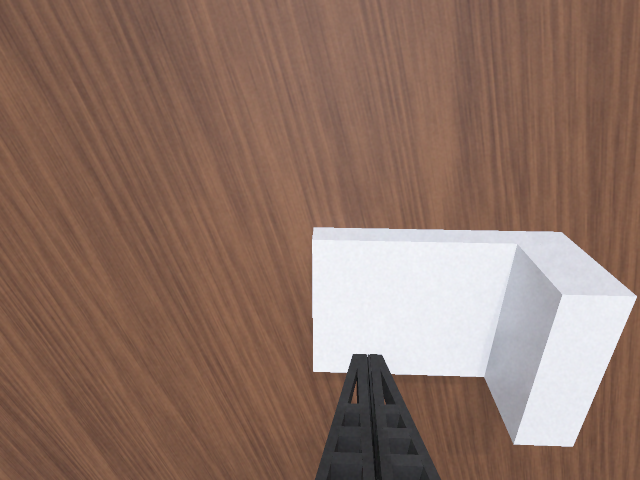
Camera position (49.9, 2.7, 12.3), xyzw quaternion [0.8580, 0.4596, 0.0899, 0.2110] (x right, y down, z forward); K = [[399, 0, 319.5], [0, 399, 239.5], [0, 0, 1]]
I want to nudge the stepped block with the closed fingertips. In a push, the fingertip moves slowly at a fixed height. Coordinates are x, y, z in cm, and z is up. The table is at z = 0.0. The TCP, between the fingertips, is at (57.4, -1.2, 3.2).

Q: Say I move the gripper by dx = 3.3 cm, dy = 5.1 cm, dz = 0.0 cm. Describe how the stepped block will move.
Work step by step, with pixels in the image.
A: The push goes from (366, 359) to (575, 360).
In the image, it goes mostly right.
The center of mass is at (470, 320). Projected to the push's height, it's at (491, 362).
The push's line passes through the center of mass.
Pushing right, through the center of mass, slides it with almost no turn.
Answer: It slides along with almost no turn.

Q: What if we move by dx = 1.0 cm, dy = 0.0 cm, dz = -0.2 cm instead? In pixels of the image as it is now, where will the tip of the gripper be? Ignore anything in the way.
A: (383, 376)

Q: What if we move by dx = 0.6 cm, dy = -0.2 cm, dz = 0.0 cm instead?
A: (371, 376)

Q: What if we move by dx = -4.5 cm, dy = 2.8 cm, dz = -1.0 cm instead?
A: (368, 175)
